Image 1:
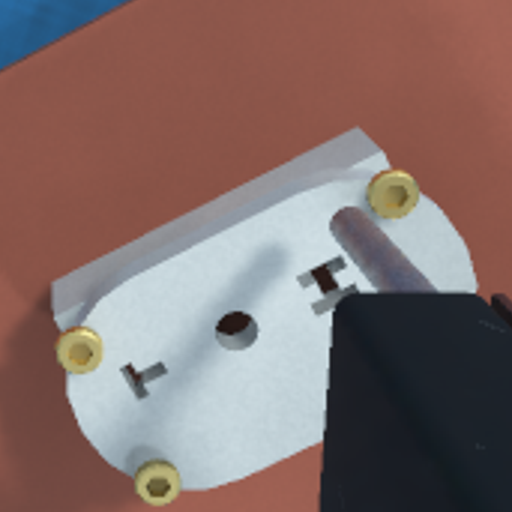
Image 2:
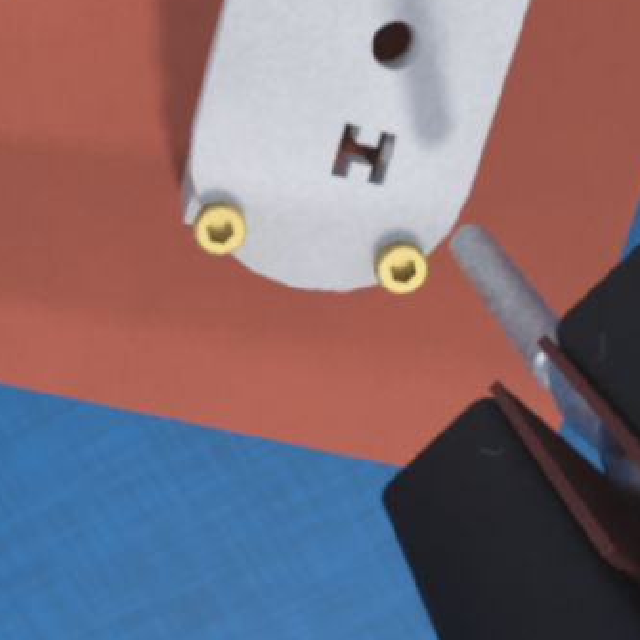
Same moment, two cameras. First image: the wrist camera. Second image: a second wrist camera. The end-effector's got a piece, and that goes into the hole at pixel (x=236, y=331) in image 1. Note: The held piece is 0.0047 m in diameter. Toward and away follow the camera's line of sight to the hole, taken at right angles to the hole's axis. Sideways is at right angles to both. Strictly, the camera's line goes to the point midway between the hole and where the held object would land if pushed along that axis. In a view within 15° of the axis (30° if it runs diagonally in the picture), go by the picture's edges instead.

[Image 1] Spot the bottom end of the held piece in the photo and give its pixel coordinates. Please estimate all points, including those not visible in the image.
[348, 223]
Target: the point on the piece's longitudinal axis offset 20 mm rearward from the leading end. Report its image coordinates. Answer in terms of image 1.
[404, 289]
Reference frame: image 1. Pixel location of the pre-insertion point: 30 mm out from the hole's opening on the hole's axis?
[282, 449]
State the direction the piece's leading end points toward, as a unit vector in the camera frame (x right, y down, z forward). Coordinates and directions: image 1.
[-0.03, -0.28, 0.96]
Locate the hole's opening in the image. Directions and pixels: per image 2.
[395, 45]
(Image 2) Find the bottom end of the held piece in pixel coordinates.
[470, 243]
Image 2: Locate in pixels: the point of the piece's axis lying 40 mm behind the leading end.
[595, 412]
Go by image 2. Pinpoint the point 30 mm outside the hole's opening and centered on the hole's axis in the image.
[467, 98]
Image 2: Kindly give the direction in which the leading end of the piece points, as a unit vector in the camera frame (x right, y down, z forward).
[0.03, -0.28, 0.96]
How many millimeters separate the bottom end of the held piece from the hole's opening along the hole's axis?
10.8 mm
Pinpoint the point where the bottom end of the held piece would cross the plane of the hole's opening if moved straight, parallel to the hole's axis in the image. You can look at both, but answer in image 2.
[445, 214]
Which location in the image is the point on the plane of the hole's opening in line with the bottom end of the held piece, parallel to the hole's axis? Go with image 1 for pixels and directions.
[326, 195]
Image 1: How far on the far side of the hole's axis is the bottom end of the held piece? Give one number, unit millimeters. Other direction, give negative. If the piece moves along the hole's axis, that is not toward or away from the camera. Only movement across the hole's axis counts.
-11.1
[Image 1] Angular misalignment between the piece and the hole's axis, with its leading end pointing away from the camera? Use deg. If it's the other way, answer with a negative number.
-1
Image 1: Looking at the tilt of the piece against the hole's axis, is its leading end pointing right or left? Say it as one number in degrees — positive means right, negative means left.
-2
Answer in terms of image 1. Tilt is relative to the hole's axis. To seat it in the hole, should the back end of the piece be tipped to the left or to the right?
left
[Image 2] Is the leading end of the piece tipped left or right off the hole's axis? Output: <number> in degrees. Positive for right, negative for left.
1
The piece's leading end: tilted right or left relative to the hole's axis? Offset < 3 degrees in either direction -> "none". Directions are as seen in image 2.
none
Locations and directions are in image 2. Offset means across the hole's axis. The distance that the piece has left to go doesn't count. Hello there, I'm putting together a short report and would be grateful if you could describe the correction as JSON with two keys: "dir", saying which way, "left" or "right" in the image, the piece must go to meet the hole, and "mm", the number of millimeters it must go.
{"dir": "left", "mm": 7.1}
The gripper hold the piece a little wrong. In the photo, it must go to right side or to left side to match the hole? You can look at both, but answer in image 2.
Left side
